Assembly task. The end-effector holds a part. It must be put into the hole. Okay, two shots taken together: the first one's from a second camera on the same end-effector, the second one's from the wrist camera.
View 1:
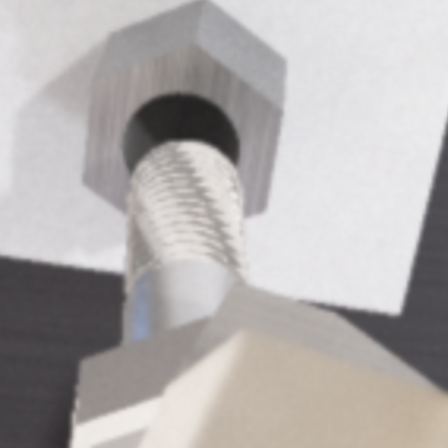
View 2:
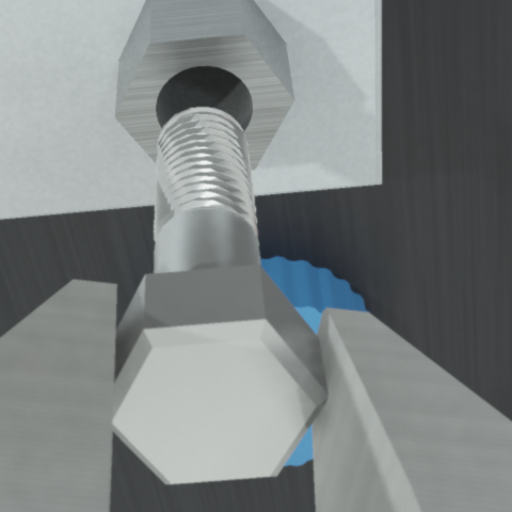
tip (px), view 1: [184, 190]
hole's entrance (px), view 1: [180, 148]
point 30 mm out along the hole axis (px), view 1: [147, 306]
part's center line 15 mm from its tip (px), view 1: [186, 274]
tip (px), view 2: [202, 146]
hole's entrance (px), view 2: [204, 109]
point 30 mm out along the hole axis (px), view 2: [210, 273]
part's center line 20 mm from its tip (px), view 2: [206, 245]
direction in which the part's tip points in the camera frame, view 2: [-0.01, -0.56, 0.83]
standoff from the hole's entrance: 9.5 mm
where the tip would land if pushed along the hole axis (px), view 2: [200, 101]
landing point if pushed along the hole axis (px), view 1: [192, 147]
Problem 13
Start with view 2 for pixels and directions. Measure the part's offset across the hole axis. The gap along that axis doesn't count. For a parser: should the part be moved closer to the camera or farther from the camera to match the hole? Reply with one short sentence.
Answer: It should be moved farther from the camera.
